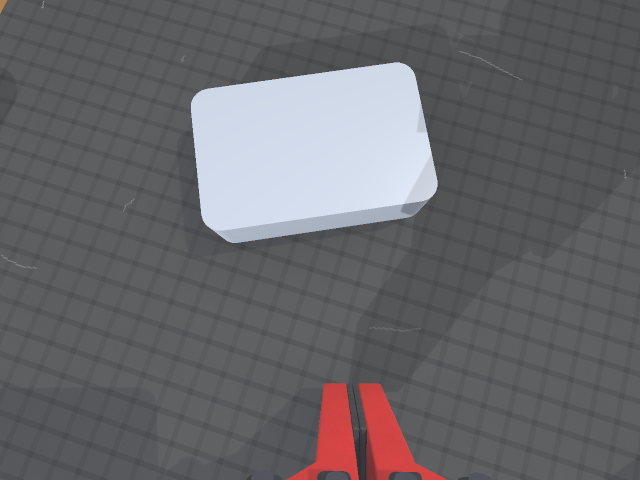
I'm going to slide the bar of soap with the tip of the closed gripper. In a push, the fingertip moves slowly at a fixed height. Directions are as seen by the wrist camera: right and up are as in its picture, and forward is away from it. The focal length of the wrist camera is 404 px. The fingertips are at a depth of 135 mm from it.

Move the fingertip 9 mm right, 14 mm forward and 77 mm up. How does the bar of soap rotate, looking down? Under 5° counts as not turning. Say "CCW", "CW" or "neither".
CCW
